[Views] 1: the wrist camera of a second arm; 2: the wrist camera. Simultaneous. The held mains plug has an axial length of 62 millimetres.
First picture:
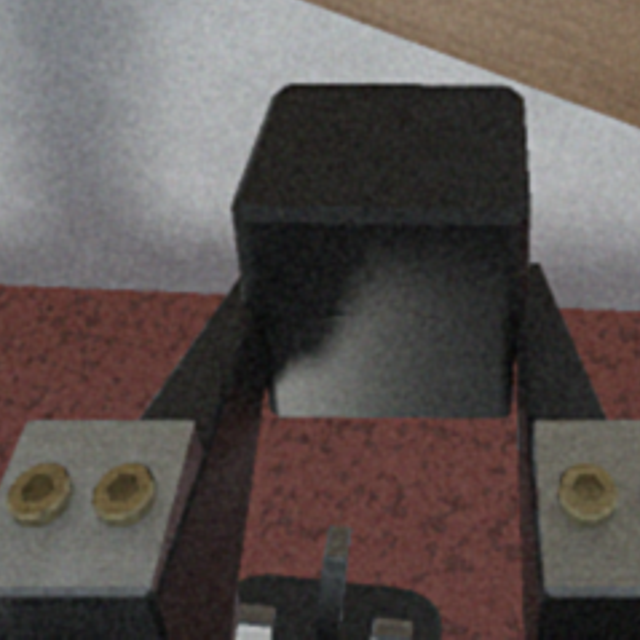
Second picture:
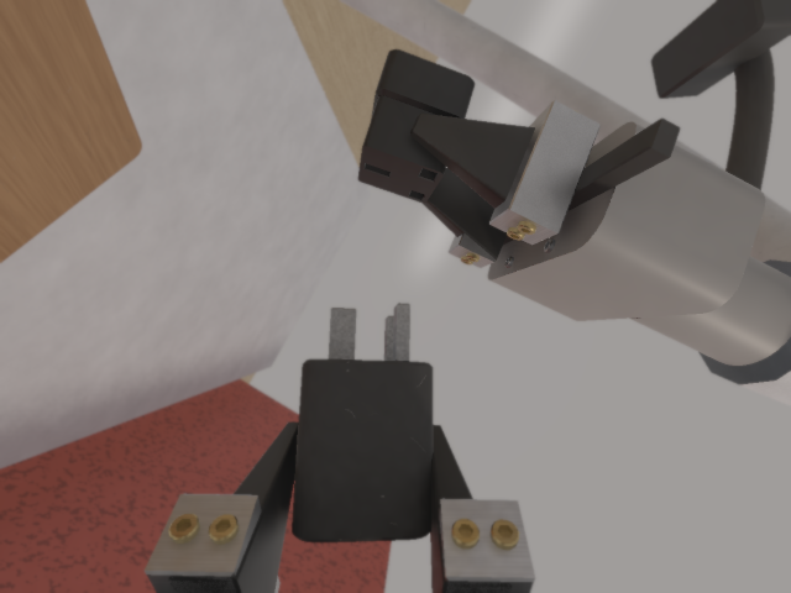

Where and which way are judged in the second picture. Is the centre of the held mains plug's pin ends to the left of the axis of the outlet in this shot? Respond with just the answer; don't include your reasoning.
no

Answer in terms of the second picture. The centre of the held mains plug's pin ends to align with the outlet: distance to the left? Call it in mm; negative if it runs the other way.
4

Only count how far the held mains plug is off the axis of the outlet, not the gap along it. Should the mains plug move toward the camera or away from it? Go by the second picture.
away

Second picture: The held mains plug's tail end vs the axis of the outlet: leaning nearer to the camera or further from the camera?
nearer

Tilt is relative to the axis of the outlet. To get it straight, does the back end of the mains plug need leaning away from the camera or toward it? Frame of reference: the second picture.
Away from the camera

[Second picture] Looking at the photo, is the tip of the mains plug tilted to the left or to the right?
To the left.

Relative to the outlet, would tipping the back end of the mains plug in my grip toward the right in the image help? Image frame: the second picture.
No
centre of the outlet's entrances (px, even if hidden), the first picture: (398, 339)
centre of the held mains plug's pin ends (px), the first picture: (331, 573)
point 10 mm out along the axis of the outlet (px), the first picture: (400, 388)
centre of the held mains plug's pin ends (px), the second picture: (367, 309)
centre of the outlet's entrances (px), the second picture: (397, 177)
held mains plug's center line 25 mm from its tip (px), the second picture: (364, 389)
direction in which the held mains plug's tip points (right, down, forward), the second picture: [0.02, -0.98, 0.21]
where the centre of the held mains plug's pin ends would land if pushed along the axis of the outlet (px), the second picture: (411, 167)
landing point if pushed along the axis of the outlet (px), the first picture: (310, 354)

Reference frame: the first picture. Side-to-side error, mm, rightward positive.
-13 mm
